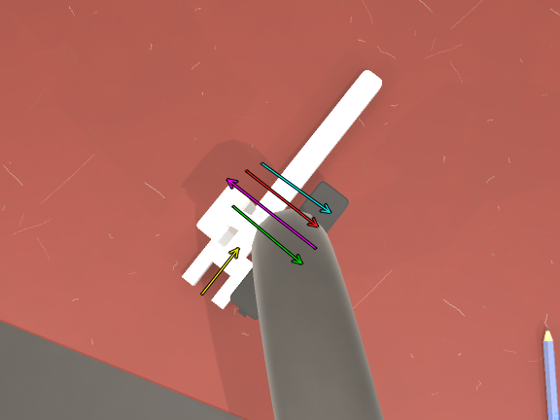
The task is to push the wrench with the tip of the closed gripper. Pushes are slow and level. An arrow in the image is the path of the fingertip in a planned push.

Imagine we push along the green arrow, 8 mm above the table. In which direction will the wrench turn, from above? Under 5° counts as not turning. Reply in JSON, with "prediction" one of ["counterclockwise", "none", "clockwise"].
{"prediction": "counterclockwise"}
